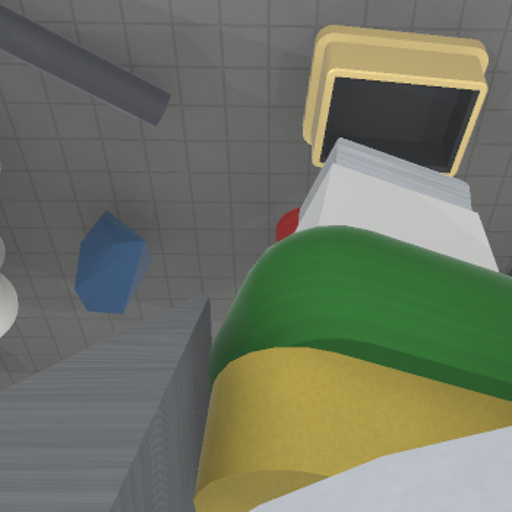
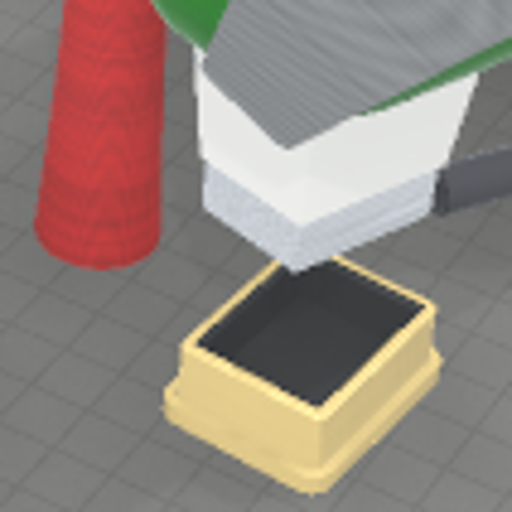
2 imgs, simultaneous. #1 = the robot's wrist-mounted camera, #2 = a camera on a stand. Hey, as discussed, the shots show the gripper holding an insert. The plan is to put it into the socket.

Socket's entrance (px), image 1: (396, 128)
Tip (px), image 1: (382, 193)
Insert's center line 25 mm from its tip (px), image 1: (381, 281)
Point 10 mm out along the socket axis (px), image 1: (400, 156)
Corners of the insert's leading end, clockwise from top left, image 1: (340, 137), (464, 181), (418, 241), (304, 204)
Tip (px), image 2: (315, 213)
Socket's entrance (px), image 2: (310, 324)
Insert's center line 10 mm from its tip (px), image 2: (323, 160)
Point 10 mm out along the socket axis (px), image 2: (317, 275)
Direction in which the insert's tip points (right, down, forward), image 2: [-0.09, 0.89, 0.45]
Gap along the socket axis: 17.9 mm
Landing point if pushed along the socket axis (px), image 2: (304, 301)
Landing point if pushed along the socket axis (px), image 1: (375, 140)

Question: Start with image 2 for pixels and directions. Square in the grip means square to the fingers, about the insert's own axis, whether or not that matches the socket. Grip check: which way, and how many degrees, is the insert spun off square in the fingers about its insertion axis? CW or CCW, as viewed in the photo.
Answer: CW 20°

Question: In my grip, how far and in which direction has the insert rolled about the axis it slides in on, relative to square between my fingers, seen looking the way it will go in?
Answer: 20° clockwise

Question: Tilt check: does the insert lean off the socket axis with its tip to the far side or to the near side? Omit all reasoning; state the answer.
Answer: Near side

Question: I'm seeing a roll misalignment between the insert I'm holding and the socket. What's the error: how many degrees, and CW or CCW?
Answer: 14° CW

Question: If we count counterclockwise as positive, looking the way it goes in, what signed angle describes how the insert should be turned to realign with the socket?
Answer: 14°

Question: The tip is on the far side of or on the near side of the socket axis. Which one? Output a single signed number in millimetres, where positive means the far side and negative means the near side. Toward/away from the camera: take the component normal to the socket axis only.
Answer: +5.5

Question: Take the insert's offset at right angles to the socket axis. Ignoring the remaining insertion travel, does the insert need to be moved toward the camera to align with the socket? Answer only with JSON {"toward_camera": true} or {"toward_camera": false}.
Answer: {"toward_camera": true}

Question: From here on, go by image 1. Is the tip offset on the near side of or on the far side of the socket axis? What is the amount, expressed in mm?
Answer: 2.3 mm to the far side

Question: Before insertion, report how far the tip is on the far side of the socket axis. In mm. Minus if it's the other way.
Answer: +2.3
